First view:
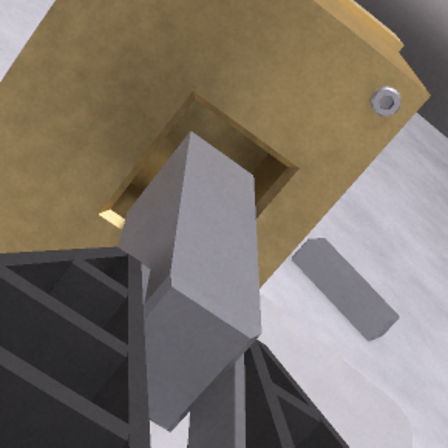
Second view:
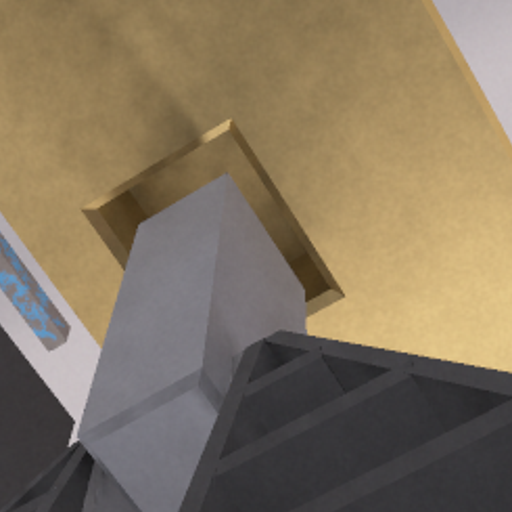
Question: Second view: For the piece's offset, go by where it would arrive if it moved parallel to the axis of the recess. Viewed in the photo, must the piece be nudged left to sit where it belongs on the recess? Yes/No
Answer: Yes
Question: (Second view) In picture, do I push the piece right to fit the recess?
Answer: No
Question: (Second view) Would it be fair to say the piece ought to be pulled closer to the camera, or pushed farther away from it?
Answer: pushed
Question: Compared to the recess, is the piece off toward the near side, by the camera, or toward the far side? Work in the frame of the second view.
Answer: Toward the near side, 0.9 mm.
